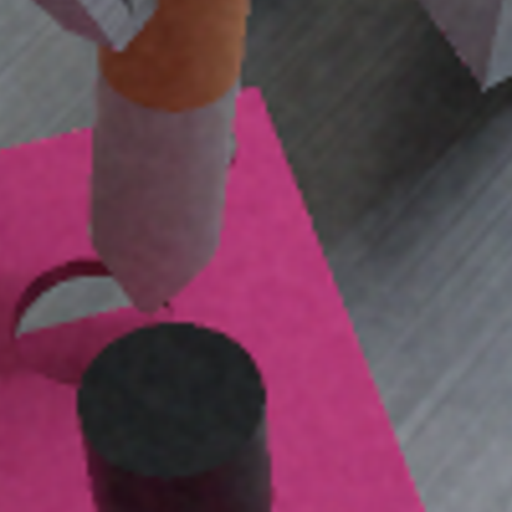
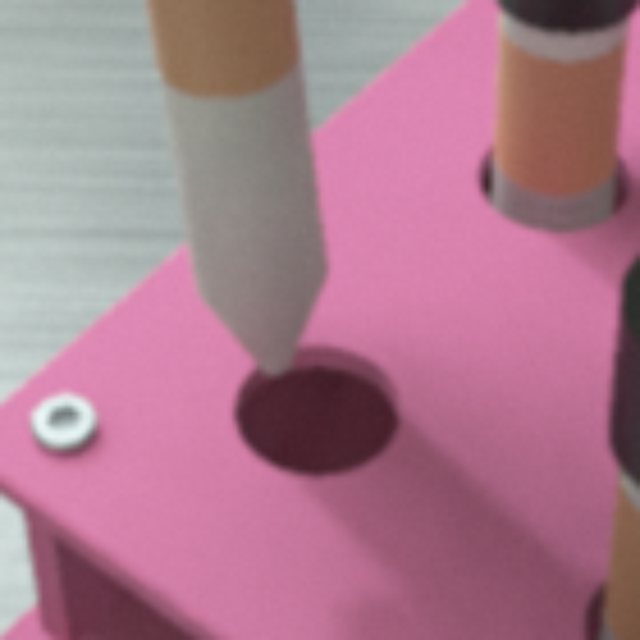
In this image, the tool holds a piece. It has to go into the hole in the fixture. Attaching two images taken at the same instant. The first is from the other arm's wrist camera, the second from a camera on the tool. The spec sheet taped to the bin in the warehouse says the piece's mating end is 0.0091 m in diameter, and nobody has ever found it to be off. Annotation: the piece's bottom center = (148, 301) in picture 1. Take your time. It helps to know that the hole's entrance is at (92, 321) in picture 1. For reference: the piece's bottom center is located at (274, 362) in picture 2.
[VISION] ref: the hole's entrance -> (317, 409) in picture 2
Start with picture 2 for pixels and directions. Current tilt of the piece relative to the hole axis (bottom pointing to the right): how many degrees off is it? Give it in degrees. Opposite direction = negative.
4.5
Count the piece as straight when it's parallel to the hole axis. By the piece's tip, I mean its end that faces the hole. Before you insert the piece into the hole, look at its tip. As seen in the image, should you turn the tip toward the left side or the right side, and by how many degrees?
The left side, 4.5 degrees
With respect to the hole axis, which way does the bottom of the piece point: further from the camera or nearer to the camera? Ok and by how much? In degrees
5.8° nearer
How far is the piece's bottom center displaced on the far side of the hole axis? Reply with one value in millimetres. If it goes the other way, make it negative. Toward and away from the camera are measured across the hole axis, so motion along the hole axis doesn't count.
3.1
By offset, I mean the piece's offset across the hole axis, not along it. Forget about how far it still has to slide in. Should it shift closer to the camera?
Yes
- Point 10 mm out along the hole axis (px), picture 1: (78, 236)
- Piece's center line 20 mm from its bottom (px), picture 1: (163, 119)
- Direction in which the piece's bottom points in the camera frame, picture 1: [-0.17, 0.55, 0.82]
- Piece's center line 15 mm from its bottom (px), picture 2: (249, 193)
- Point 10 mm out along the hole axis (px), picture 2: (314, 309)
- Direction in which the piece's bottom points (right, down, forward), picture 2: [0.12, 0.83, 0.54]
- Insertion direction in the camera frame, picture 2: [0.05, 0.78, 0.62]
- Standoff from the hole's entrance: 1.3 mm
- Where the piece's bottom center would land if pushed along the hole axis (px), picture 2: (275, 375)
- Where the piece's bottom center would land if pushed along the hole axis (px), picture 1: (150, 312)
